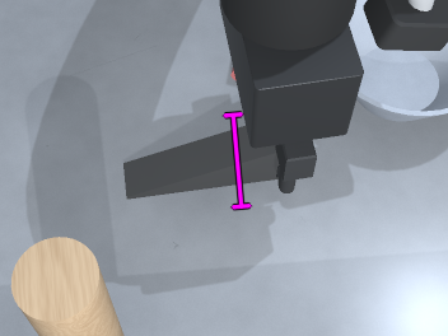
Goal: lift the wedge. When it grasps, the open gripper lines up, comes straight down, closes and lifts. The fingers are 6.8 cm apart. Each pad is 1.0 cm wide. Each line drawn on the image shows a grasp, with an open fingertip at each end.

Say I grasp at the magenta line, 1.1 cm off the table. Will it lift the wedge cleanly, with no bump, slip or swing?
Yes.
